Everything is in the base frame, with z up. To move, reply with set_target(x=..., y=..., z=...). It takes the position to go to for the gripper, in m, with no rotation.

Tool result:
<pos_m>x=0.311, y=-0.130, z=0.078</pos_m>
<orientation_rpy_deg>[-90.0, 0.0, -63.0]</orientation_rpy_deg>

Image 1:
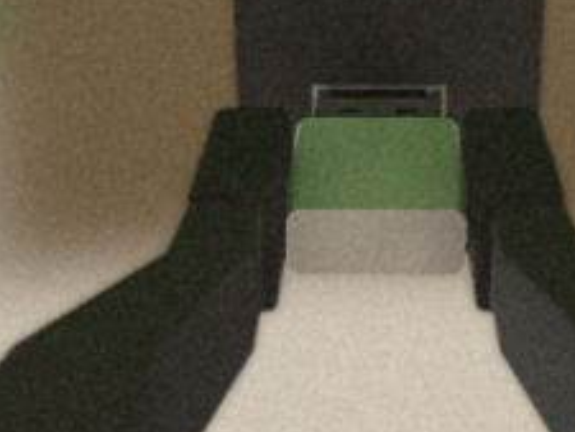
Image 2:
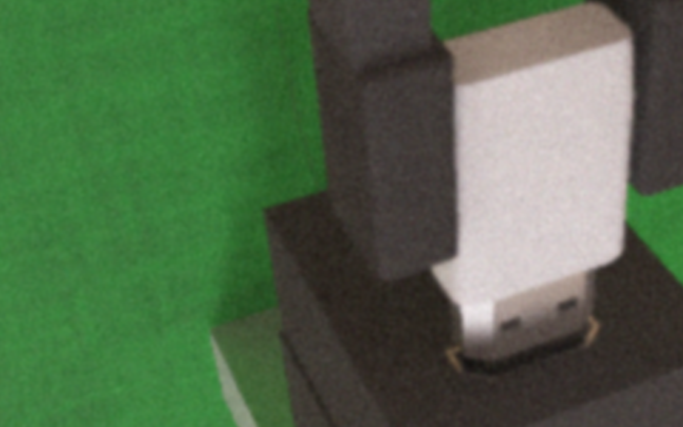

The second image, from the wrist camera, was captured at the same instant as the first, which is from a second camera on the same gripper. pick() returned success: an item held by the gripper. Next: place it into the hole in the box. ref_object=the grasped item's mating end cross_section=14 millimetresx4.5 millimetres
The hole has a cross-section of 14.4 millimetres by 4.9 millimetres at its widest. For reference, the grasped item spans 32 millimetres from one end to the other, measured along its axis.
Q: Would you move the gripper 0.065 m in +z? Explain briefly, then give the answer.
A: Now at x=0.311, y=-0.130, z=0.078
Move by x=0.000, y=0.000, z=0.065
x: 0.311 + 0.000 = 0.311
y: -0.130 + 0.000 = -0.130
z: 0.078 + 0.065 = 0.143
Answer: set_target(x=0.311, y=-0.130, z=0.143)
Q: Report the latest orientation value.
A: [-90.0, 0.0, -63.0]
